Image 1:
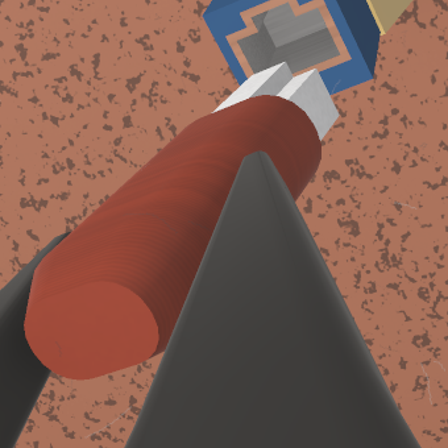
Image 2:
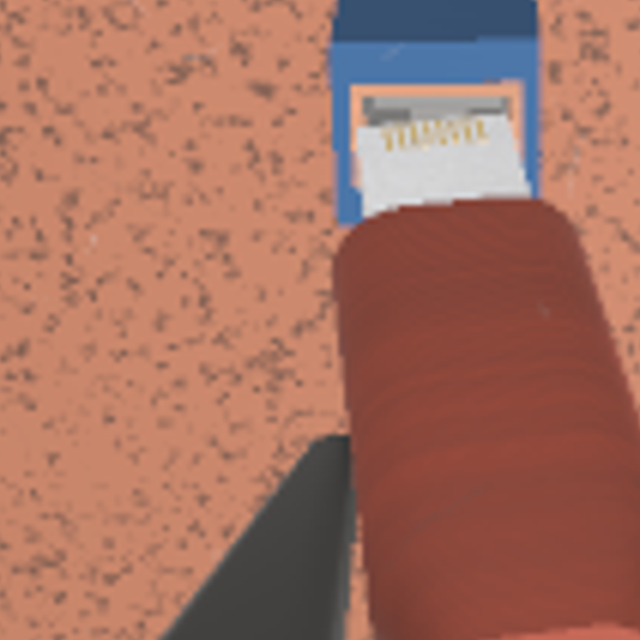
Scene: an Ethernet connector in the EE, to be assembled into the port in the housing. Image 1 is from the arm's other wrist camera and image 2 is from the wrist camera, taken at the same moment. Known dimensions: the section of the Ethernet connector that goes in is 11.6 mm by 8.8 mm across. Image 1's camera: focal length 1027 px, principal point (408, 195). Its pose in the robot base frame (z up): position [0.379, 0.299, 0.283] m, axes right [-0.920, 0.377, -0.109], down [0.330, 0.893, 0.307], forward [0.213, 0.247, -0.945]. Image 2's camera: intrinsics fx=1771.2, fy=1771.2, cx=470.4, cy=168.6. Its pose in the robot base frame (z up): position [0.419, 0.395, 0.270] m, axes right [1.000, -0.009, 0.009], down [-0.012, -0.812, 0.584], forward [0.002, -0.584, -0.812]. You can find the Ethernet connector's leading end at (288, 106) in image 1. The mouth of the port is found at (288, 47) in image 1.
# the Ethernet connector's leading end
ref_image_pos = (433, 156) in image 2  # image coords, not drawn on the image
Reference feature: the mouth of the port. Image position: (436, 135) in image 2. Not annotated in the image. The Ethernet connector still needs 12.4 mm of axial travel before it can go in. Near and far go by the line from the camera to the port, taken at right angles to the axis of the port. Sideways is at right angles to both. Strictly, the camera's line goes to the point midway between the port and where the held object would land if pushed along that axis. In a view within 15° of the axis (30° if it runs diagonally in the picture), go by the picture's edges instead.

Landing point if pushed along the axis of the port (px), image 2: (434, 96)
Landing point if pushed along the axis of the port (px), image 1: (300, 70)
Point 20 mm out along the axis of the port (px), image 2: (434, 241)
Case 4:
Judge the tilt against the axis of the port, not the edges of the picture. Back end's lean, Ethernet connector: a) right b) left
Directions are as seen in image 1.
b
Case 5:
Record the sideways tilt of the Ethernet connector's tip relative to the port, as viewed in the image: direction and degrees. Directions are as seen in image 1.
Right, 10.0°
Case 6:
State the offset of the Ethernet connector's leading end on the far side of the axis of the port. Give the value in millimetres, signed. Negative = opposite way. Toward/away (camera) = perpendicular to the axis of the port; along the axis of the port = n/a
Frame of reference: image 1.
+2.5
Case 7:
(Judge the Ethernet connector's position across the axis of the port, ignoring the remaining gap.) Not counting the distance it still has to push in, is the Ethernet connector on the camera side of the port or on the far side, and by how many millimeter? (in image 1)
On the far side, 2.5 mm.
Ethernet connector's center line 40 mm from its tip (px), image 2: (510, 507)
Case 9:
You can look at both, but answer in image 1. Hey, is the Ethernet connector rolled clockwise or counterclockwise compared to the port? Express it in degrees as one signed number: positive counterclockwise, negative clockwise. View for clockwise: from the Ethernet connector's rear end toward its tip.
+2.2
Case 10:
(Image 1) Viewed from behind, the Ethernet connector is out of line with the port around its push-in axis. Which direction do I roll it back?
Clockwise
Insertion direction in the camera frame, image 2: [-0.01, -0.41, 0.91]
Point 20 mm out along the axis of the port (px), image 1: (266, 107)
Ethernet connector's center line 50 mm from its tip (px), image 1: (110, 309)
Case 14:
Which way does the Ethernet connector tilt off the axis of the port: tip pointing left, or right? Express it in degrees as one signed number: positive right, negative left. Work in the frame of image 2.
-7.3
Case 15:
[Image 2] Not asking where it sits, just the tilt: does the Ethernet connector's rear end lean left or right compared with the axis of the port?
Right
